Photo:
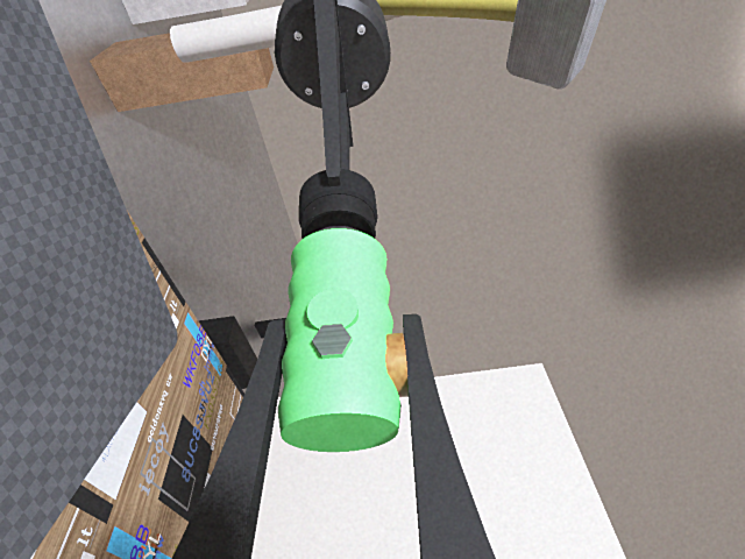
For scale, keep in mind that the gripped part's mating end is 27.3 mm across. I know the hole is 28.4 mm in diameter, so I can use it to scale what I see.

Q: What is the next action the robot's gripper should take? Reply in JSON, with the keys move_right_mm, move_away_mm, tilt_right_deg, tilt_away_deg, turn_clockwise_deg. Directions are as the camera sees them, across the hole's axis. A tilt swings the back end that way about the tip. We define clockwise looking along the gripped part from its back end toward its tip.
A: {"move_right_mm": 0.1, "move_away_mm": -0.2, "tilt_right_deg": 1, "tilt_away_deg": 2, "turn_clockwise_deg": 0}
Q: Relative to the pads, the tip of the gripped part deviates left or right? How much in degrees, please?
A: Left, 2°
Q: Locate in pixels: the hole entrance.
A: (338, 236)
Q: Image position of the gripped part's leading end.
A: (339, 248)
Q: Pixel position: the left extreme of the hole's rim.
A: (304, 237)
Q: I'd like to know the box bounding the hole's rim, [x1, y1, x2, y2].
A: [304, 212, 372, 258]
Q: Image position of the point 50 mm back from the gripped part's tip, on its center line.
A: (339, 357)
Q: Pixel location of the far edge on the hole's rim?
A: (339, 258)
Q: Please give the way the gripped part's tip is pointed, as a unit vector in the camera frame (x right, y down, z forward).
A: [-0.05, -0.79, 0.62]
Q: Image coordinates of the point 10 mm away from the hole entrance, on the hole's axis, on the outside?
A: (339, 255)
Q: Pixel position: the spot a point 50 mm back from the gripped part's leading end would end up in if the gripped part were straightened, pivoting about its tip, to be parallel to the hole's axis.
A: (343, 359)
